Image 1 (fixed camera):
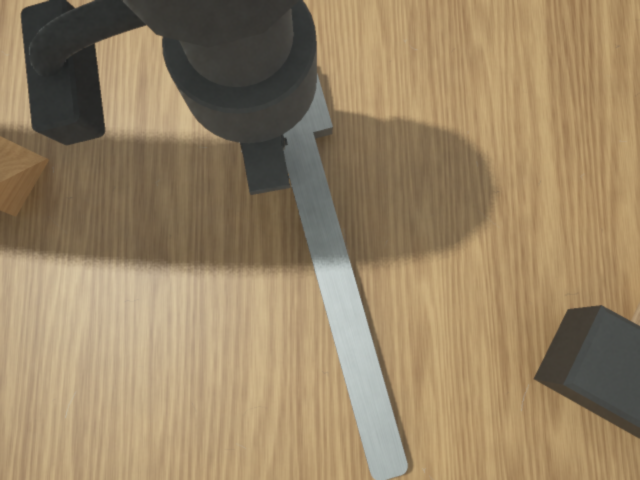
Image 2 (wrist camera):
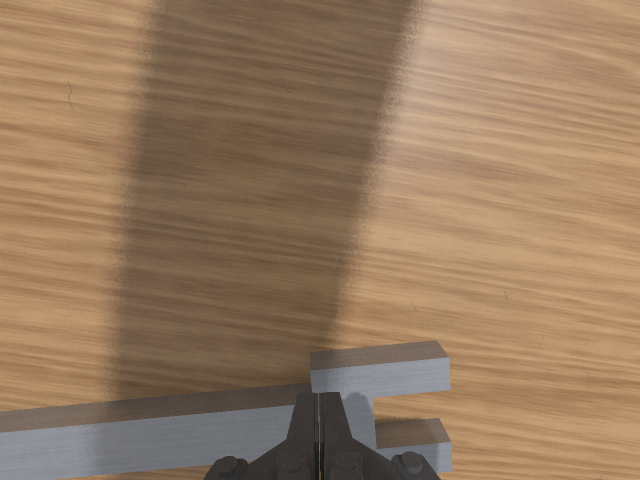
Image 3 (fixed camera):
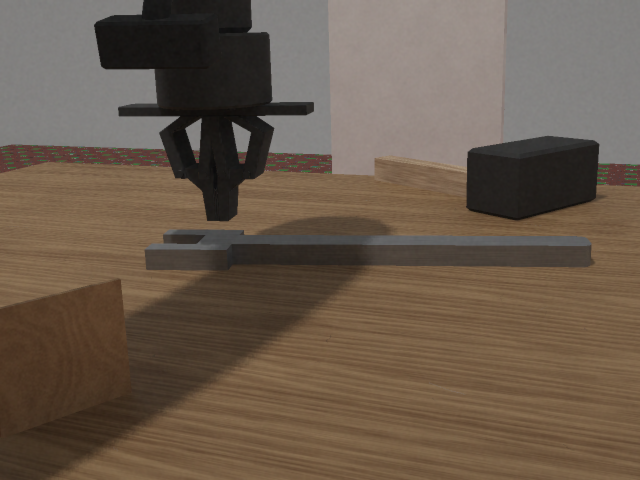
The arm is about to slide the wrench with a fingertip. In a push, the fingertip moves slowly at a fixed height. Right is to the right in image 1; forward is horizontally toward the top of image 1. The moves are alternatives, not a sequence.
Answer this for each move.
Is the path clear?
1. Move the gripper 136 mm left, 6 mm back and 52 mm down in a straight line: No
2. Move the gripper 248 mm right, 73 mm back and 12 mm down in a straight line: Yes
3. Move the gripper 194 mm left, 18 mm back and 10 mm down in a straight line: No
